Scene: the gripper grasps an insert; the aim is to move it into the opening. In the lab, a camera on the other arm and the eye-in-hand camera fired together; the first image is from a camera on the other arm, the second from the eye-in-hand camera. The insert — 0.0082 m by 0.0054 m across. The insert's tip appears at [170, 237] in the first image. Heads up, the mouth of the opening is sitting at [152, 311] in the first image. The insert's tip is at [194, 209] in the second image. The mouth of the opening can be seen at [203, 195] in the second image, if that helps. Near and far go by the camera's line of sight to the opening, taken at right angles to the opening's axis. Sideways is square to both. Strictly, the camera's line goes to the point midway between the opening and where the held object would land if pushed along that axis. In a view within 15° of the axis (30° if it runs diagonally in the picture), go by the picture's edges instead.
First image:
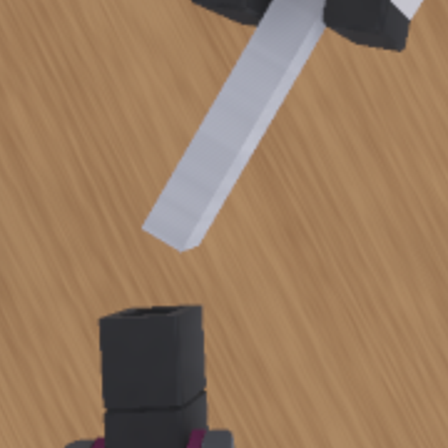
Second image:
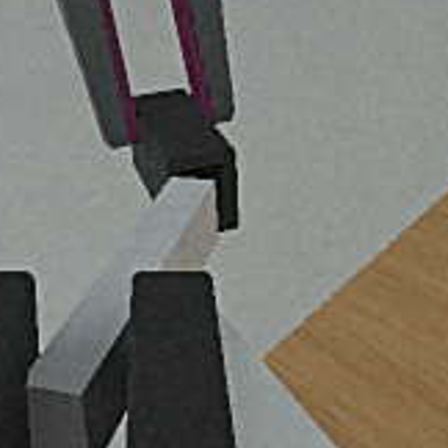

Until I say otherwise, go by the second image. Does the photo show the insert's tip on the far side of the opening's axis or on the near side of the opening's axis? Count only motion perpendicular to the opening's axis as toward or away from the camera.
near side
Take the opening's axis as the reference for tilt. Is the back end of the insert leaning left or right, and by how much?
Left, 29°
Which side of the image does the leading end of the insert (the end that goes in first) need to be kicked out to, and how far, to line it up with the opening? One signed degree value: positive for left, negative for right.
29°
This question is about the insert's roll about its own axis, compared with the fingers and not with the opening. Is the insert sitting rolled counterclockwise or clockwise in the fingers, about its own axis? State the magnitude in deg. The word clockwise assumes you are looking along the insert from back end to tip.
5° counterclockwise
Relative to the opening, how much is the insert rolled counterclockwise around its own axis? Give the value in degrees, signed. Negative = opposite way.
1
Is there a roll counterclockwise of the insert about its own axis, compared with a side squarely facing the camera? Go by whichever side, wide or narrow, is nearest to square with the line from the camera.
yes
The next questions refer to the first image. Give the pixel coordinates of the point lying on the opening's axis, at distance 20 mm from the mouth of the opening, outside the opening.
[144, 149]
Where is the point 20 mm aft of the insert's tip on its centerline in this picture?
[254, 93]
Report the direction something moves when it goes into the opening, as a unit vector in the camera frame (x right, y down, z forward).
[0.05, 1.00, 0.00]
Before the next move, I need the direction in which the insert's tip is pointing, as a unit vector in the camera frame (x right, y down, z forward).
[-0.51, 0.86, 0.07]
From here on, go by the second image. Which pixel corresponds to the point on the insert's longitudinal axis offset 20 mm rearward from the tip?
[136, 303]
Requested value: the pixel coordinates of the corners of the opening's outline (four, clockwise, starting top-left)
[181, 171], [222, 163], [224, 218], [185, 226]
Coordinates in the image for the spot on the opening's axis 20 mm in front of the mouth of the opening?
[257, 278]
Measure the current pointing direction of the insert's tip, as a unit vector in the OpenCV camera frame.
[0.34, -0.37, 0.86]
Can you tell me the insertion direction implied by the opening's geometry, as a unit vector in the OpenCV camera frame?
[-0.24, -0.38, 0.89]
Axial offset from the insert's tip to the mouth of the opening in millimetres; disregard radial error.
9.1 mm
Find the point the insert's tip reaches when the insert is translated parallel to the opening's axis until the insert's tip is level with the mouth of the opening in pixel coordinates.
[174, 175]
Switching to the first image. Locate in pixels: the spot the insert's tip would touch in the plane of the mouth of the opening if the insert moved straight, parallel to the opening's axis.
[174, 313]
